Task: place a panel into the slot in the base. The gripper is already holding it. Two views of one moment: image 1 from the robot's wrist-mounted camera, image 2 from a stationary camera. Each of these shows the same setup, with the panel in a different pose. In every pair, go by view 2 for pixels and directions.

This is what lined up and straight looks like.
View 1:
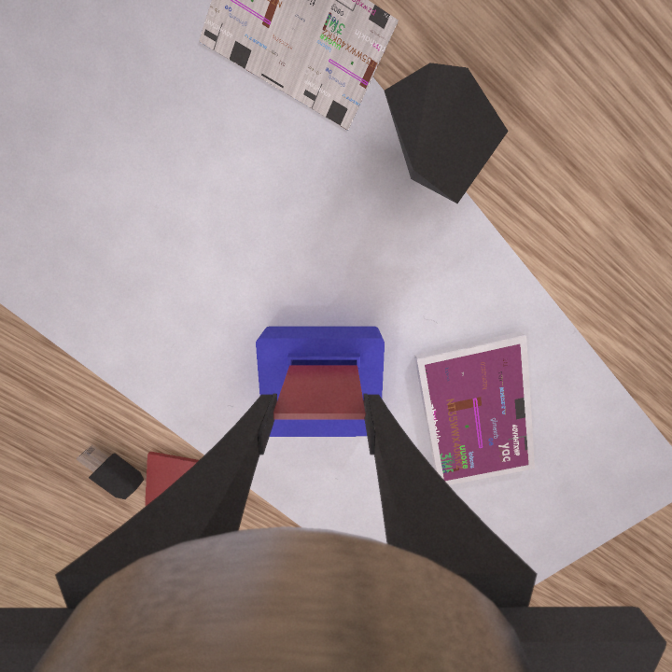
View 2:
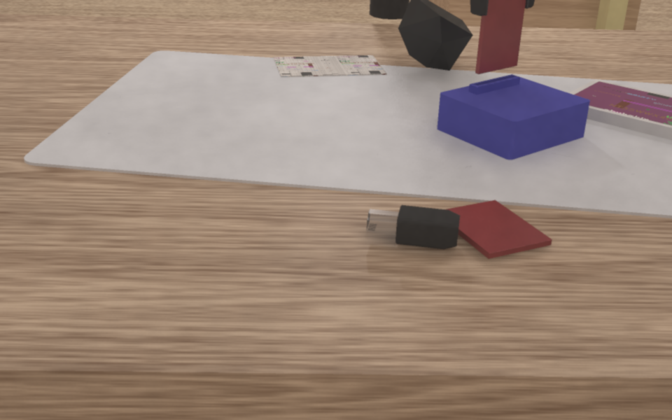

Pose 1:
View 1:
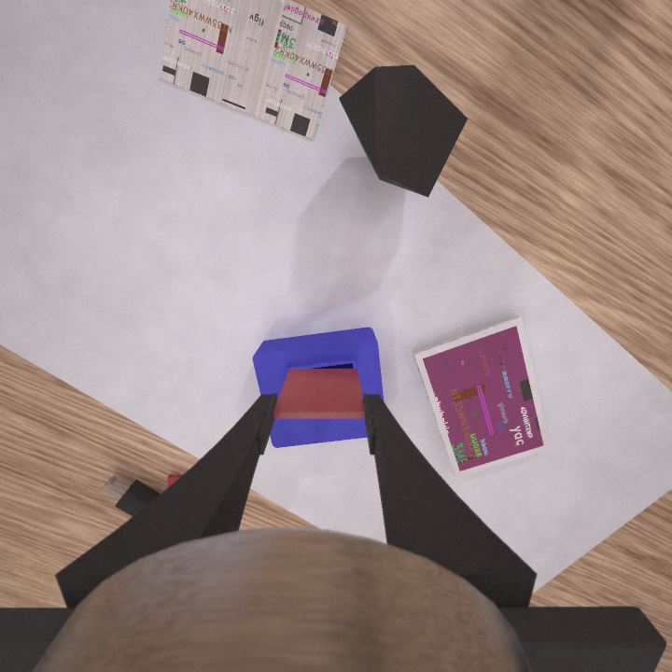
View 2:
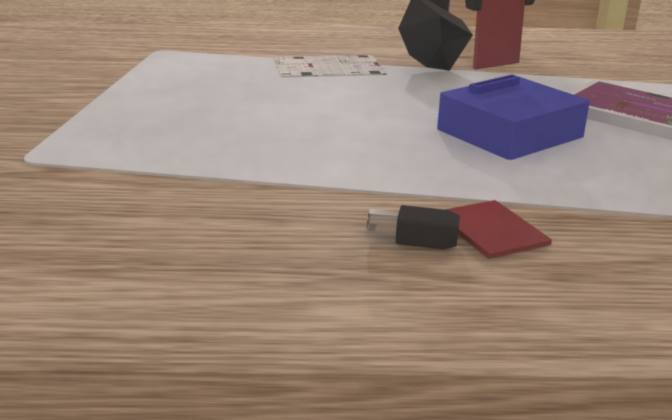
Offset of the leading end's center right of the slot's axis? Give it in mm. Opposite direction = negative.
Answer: -0.5

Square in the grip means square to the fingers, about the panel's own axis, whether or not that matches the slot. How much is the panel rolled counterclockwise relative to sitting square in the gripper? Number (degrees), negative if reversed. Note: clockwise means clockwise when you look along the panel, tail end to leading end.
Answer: 0

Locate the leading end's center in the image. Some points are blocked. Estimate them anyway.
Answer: (496, 65)

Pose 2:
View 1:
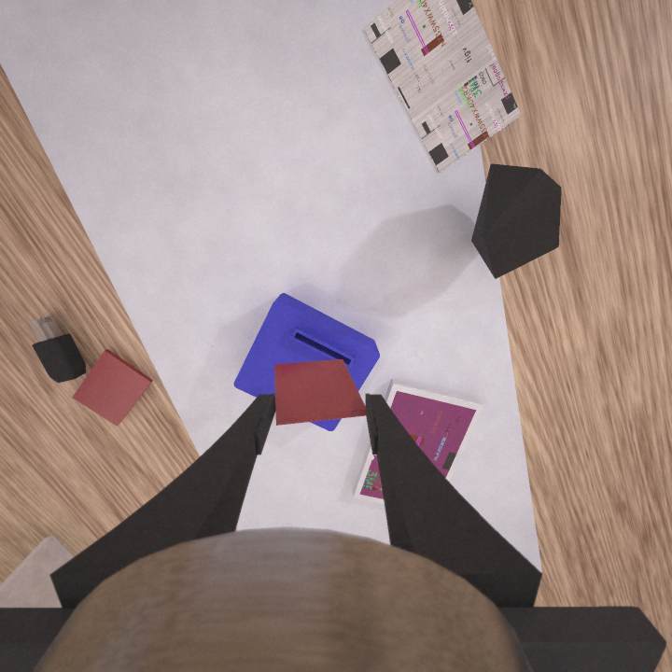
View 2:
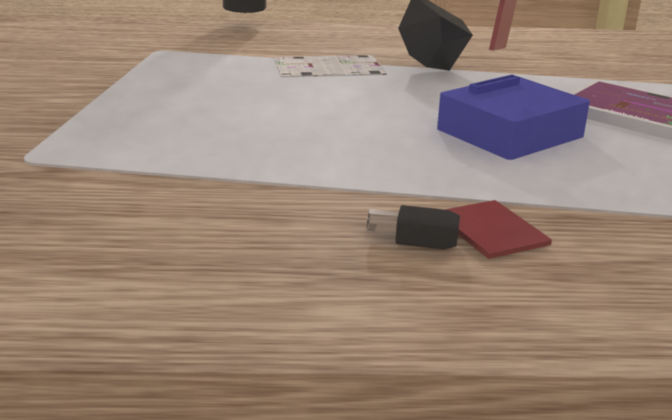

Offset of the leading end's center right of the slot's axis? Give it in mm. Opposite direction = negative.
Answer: -1.0

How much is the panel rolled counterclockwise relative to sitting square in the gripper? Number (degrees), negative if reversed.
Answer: 0

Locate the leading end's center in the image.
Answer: (497, 48)

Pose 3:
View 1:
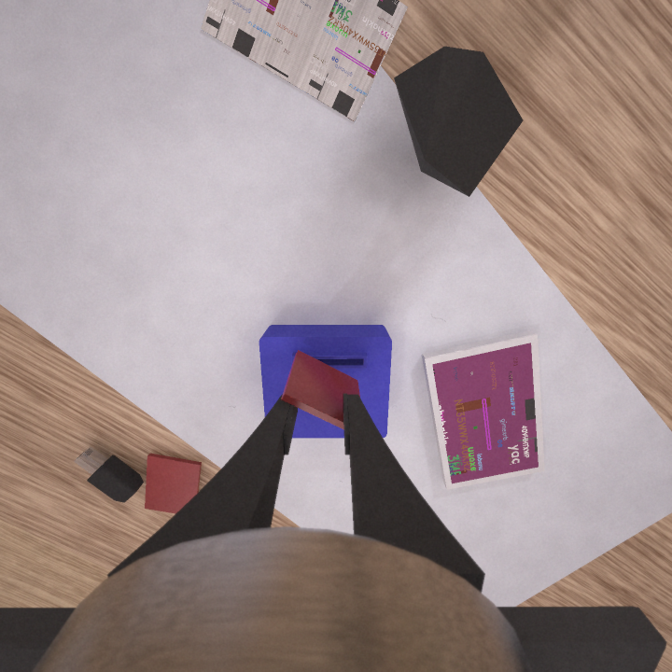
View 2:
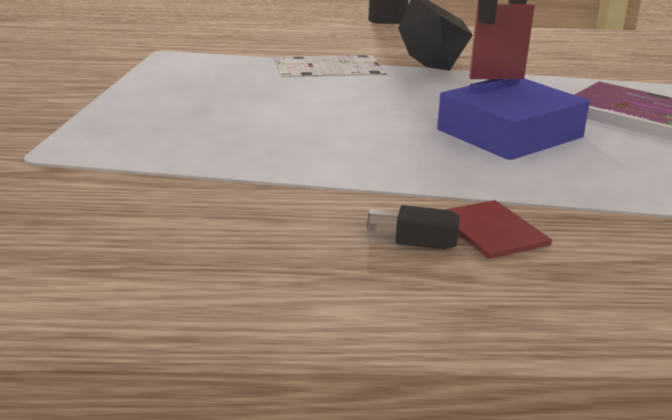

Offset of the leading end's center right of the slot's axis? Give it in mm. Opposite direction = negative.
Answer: 0.8

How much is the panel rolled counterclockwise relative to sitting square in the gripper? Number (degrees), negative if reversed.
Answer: -29

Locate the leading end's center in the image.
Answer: (496, 78)

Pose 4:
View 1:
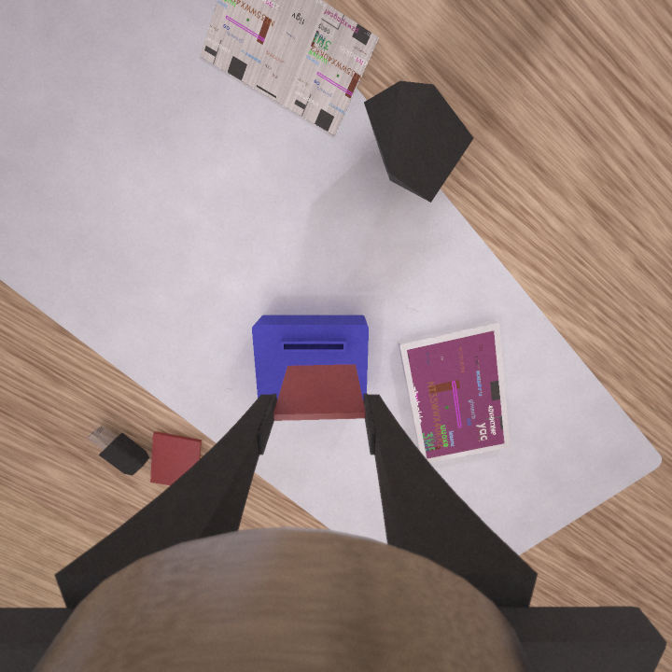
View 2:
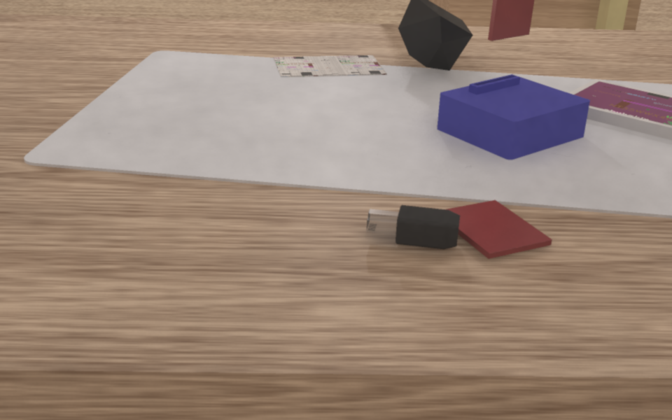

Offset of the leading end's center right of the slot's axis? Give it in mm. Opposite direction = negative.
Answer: 5.4

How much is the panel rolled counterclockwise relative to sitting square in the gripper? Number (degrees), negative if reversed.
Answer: 1

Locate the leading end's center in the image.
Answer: (508, 37)

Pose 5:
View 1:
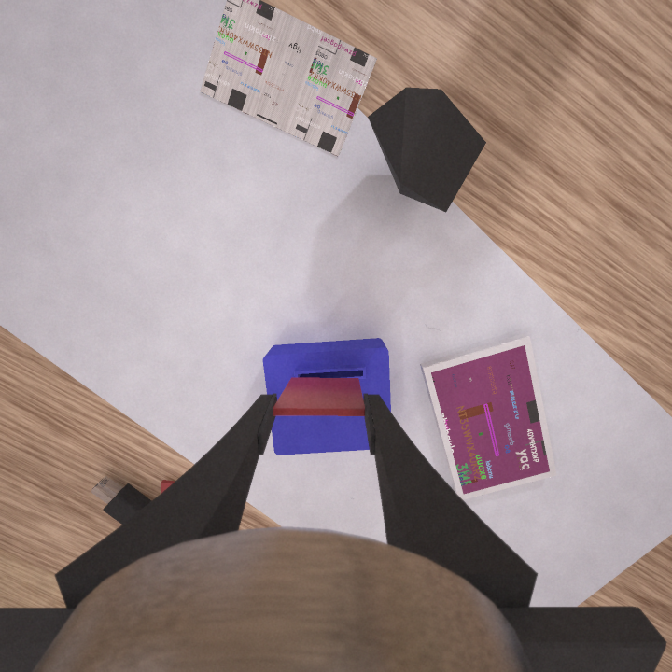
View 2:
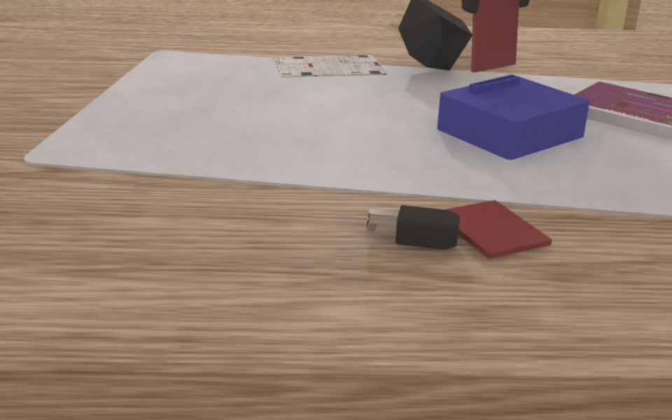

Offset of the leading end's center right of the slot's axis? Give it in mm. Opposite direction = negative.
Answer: -1.9

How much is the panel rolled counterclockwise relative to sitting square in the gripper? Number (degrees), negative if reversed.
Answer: 0

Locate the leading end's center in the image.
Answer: (493, 68)
